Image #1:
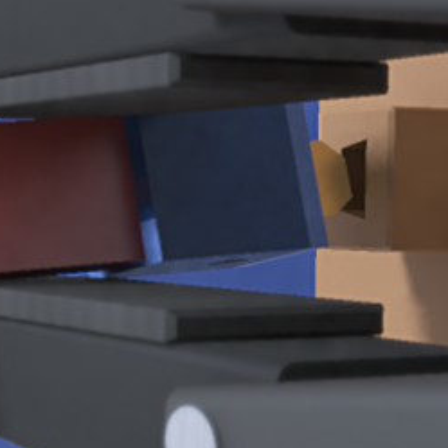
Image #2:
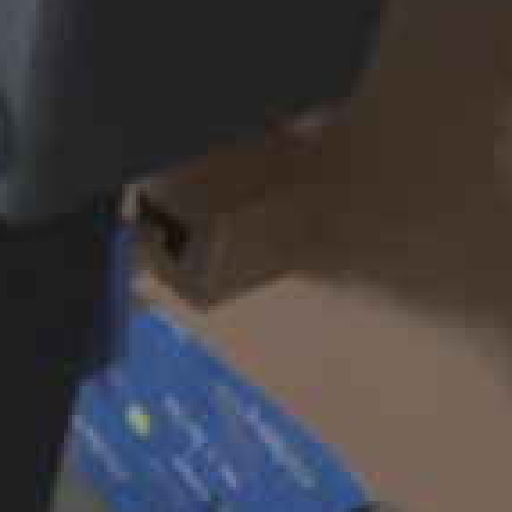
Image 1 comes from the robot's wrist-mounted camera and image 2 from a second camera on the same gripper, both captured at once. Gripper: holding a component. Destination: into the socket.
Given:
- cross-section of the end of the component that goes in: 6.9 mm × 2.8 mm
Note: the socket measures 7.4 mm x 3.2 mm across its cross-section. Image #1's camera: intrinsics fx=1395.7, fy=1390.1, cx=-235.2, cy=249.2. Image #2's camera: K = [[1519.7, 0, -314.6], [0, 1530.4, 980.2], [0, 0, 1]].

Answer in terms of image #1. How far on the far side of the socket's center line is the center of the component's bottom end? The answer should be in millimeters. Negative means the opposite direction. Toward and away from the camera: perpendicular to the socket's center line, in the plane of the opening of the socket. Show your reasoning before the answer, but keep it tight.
Image #1: tip at (342,179), socket at (352,179)
Image #2: tip at (149,233), socket at (160,227)
Let g be the gap along the axis, d the offset away from image #1's camera, and s the offset downward in image #1
s ≈ 0.0 mm
In image #1 it looks 0.9 mm out along the axis: 0.73 g + 0.68 d = 0.9
In image #2 it looks 0.1 mm across the axis (down is positive): 0.75 d + 0.66 s = 0.1
Solving: g = 1.1 mm, d = 0.1 mm
So: 0.1
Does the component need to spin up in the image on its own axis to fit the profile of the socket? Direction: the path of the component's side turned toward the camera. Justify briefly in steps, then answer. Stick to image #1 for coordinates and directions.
Across its tip, its midline runs from (338,160) to (346,198)
Matched to the socket, that would run from (341,159) to (343,199)
So it's rolled about 12° up in the image
So: no
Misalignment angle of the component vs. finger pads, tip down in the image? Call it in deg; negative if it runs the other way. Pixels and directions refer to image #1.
-4
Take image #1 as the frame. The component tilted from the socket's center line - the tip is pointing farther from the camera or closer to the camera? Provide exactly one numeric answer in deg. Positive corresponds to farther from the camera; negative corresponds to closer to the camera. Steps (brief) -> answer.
Tip at (342,179)
30 mm back along its center line: (60,198)
If it were straight, that would be at (61,176)
The difference has a component of 1.4 px farther from the camera
At about 6.42 px/mm, that's 1.4 / 6.42 = 0.2 mm
Its back end leans asin(0.2 / 30) = 0° that way
So: 0
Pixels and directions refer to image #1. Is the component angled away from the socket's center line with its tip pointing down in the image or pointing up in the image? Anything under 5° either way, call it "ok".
ok
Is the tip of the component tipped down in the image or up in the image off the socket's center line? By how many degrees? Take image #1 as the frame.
4° up
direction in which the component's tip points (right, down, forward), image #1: [0.94, -0.07, 0.34]
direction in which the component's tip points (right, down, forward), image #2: [0.85, -0.48, 0.23]
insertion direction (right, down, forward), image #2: [0.88, -0.43, 0.21]
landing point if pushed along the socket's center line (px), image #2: (159,229)
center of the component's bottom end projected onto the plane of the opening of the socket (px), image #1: (351,179)
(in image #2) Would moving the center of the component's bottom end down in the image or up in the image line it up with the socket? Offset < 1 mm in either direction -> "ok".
ok
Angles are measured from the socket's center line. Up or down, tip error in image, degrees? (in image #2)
Up 3°
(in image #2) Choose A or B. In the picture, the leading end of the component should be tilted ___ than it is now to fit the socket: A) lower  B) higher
A
